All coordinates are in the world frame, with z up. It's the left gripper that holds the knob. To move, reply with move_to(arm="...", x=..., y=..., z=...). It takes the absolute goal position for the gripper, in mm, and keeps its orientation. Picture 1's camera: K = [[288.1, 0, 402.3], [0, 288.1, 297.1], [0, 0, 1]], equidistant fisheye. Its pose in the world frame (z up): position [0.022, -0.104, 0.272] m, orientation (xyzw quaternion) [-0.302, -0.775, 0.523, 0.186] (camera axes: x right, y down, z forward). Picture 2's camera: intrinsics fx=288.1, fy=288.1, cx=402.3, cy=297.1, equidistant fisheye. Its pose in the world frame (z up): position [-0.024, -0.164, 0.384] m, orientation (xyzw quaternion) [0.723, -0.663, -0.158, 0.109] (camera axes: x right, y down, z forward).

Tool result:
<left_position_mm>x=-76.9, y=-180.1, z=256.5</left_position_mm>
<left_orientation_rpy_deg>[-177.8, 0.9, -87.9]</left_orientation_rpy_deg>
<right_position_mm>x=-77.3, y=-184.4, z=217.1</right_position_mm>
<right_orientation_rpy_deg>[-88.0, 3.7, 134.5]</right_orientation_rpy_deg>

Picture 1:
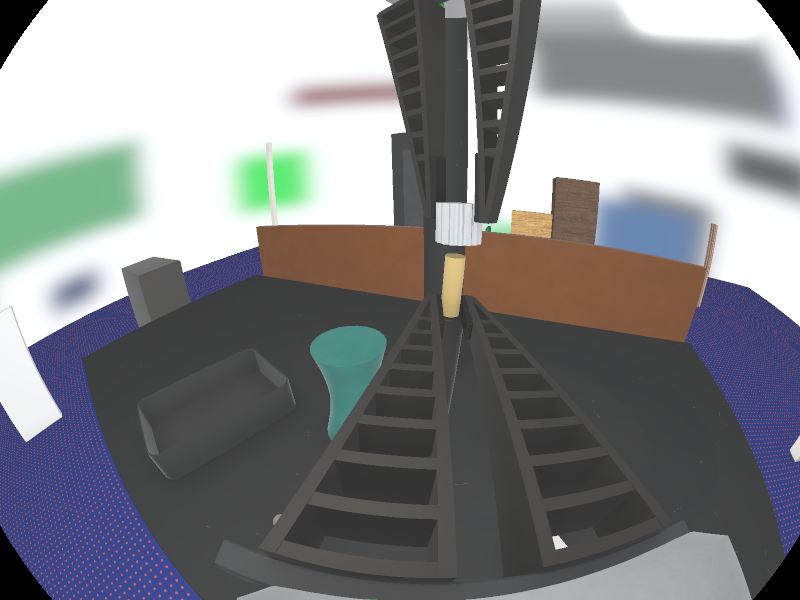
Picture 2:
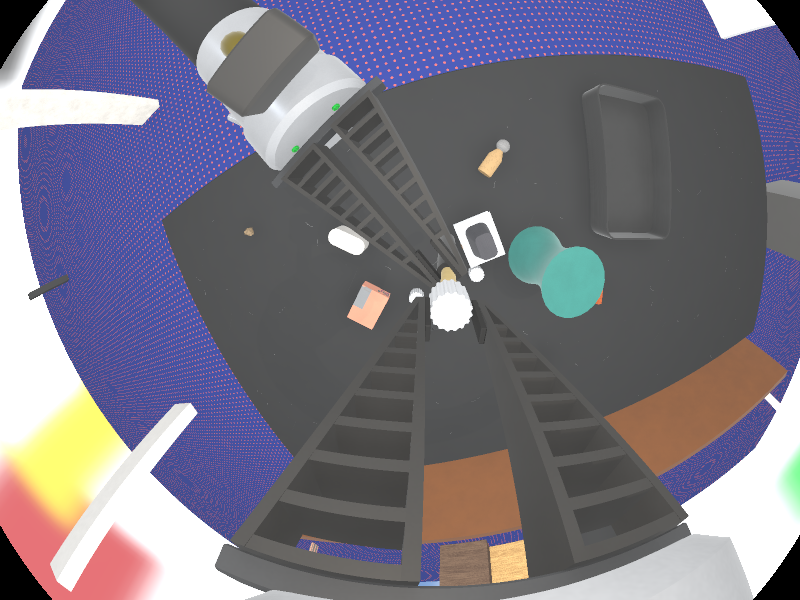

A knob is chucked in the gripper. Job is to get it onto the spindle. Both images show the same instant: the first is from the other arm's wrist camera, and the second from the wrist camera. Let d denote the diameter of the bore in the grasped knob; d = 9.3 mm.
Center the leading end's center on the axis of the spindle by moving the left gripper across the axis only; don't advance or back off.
move_to(arm="left", x=-75.5, y=-180.0, z=256.6)
